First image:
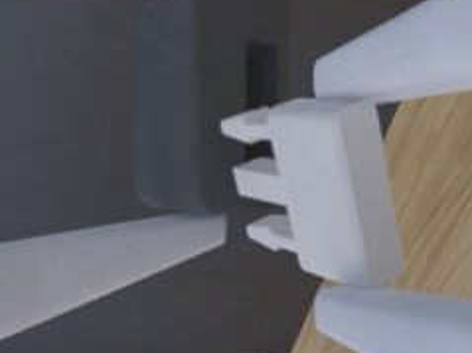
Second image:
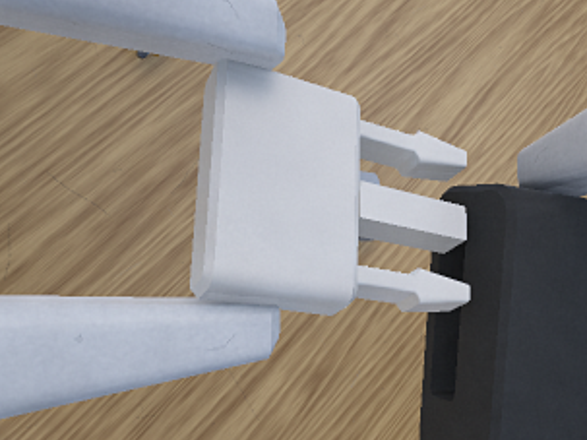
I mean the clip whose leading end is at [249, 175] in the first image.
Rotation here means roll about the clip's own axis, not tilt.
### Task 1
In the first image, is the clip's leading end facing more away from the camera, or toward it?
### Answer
Away
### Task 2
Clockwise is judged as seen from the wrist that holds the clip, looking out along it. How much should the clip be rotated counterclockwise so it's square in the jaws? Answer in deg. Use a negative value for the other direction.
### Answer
-20
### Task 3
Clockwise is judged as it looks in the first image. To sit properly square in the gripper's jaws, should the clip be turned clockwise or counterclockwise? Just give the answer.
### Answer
Clockwise
